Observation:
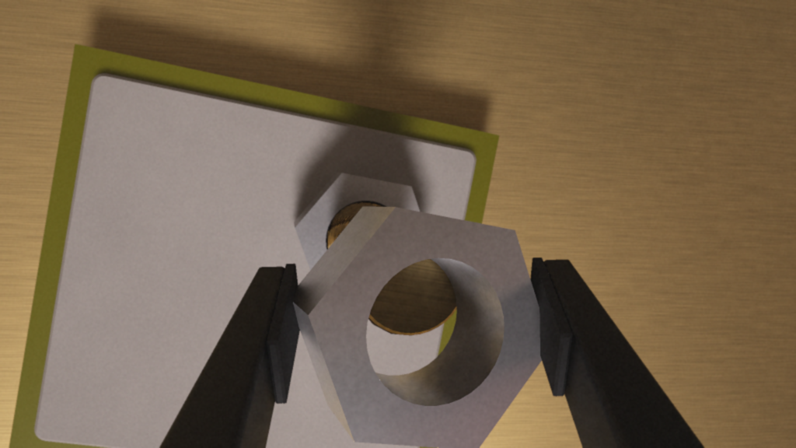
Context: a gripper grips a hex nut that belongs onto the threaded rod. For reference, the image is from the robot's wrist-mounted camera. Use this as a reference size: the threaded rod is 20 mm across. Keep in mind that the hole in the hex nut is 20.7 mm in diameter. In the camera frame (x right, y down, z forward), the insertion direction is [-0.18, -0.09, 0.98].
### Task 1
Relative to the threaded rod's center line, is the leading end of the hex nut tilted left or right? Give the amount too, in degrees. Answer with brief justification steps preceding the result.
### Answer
Leading end at (398, 312)
10 mm back along its center line: (420, 323)
If it were straight, that would be at (410, 327)
The difference has a component of 9.5 px right
At about 6.56 px/mm, that's 9.5 / 6.56 = 1.4 mm
Its back end leans asin(1.4 / 10) = 8° that way, so its leading end points left
=> 8° left
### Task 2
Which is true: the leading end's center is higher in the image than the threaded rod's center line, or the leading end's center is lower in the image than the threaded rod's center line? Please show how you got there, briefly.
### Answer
Leading end at (398, 312), threaded rod at (412, 280)
Gap along the axis ≈ 2.6 mm
Pushed straight on, it lands at (396, 309)
Its miss has a component of 28.6 px down in the image
Scale that way ≈ 5.87 px/mm
Offset = 28.6 / 5.87 = 4.9 mm
=> Lower
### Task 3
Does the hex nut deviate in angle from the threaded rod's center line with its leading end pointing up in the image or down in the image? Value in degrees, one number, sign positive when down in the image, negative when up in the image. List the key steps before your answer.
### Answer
Leading end at (398, 312)
10 mm back along its center line: (420, 323)
If it were straight, that would be at (410, 327)
The difference has a component of 3.4 px up in the image
At about 6.58 px/mm, that's 3.4 / 6.58 = 0.5 mm
Its back end leans asin(0.5 / 10) = 3° that way, so its leading end points down in the image
=> +3
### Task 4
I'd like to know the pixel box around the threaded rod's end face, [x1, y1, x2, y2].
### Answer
[358, 226, 464, 333]
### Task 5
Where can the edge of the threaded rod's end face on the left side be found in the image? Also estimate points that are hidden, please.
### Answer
(358, 281)
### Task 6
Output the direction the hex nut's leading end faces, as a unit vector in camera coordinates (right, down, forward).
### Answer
[-0.32, -0.03, 0.95]
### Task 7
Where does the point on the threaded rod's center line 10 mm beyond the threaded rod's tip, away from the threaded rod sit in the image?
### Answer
(425, 291)
